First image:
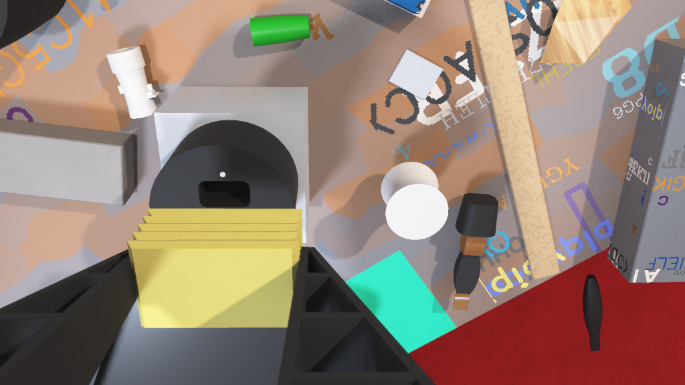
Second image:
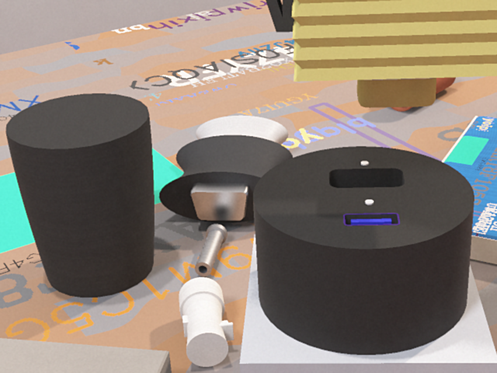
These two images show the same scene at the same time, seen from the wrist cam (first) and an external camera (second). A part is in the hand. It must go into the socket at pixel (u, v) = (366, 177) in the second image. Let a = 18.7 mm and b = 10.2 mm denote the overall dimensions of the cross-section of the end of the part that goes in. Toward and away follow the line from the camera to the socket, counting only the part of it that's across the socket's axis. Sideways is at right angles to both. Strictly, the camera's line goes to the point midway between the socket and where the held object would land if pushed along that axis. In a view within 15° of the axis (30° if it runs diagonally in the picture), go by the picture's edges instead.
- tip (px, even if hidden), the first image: x=233, y=233
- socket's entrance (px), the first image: x=224, y=194
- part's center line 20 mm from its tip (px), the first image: x=223, y=264
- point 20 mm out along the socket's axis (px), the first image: x=214, y=218
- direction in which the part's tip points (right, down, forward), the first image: [-0.01, -0.42, 0.91]
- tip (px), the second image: x=395, y=99
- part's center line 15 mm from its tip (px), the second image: x=397, y=40
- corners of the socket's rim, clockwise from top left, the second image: x=328, y=169, x=401, y=167, x=405, y=186, x=329, y=188
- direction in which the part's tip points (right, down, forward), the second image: [0.05, 0.89, 0.46]
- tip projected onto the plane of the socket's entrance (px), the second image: x=393, y=183
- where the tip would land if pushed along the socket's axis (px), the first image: x=243, y=203
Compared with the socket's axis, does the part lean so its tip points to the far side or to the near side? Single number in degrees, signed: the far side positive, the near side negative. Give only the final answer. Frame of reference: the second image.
0.0
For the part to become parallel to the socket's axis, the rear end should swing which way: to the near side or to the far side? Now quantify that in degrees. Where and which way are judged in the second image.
0.0°
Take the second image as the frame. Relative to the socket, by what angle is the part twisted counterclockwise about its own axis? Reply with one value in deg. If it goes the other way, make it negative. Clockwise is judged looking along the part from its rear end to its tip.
0.0
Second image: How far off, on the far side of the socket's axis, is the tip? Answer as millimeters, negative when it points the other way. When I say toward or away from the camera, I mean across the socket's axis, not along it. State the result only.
-3.3
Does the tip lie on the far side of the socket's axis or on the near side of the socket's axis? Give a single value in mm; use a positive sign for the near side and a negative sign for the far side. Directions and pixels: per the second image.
3.3
